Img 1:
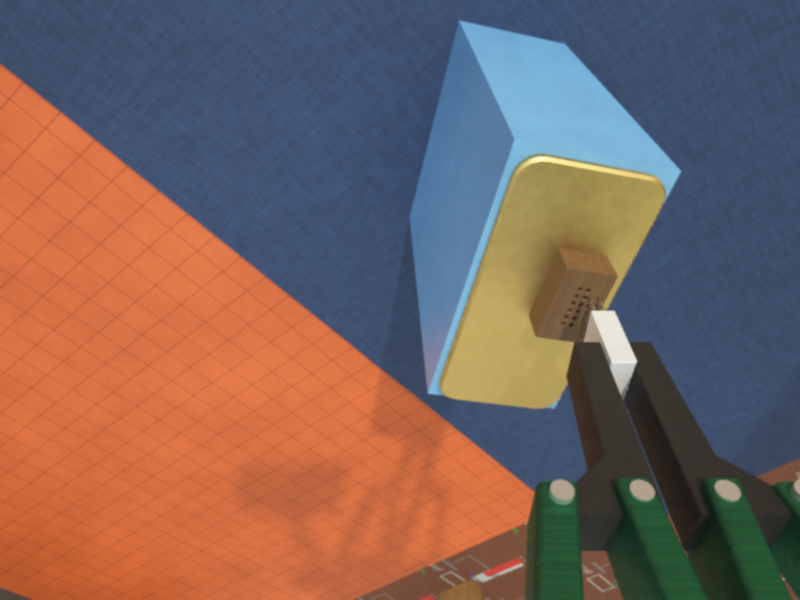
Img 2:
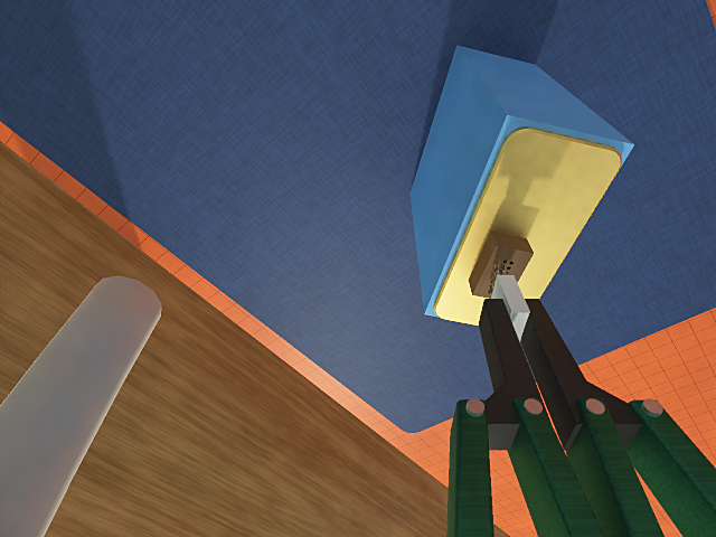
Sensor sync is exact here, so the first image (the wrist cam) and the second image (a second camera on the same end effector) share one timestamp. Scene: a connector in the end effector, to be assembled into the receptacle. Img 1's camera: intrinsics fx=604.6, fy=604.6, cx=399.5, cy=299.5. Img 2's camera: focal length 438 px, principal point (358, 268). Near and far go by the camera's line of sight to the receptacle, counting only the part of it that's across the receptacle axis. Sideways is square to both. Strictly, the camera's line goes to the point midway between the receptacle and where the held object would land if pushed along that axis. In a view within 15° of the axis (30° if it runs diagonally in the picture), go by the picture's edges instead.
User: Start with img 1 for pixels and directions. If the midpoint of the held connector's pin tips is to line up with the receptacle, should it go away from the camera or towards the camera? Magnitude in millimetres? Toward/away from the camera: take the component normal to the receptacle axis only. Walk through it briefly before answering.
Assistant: Img 1: tip at (589, 315), receptacle at (575, 307)
Img 2: tip at (495, 278), receptacle at (501, 275)
Let g be the gap along the axis, d the offset away from img 1's camera, and s the offset to the right in img 1
s ≈ 2.6 mm
In img 1 it looks 3.5 mm out along the axis: 0.67 g + 0.74 d - 0.01 s = 3.5
In img 2 it looks 0.5 mm out along the axis: 0.65 g - 0.76 d + 0.03 s = 0.5
Solving: g = 3.0 mm, d = 2.0 mm
Answer: 2.0 mm towards

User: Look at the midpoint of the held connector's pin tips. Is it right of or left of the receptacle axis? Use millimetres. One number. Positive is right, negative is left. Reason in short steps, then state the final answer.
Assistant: Tip at (589, 315), receptacle at (575, 307)
Gap along the axis ≈ 3.0 mm
Pushed straight in, it lands at (586, 309)
Its miss has a component of 9.4 px right
Scale that way ≈ 3.61 px/mm
Offset = 9.4 / 3.61 = 2.6 mm
Answer: +2.6

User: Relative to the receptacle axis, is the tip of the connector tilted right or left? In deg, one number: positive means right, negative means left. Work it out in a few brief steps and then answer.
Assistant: Tip at (589, 315)
10 mm back along its center line: (598, 338)
If it were straight, that would be at (599, 339)
The difference has a component of 1.2 px left
At about 3.84 px/mm, that's 1.2 / 3.84 = 0.3 mm
Its tail end leans asin(0.3 / 10) = 2° that way, so its tip points right
Answer: +2

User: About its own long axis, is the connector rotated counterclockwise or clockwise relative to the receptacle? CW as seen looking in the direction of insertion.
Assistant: counterclockwise

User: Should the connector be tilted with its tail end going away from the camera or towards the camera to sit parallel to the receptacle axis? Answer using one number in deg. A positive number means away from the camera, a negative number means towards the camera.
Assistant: +1
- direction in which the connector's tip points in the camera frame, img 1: [0.00, -0.61, 0.79]
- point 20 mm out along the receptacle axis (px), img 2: (514, 309)
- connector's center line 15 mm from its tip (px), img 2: (505, 304)
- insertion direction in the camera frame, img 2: [0.04, -0.60, 0.80]
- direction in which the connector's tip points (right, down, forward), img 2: [0.00, -0.61, 0.79]
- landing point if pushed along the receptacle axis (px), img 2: (493, 273)

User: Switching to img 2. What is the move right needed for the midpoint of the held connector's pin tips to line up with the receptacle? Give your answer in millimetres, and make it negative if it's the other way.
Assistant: +2.7
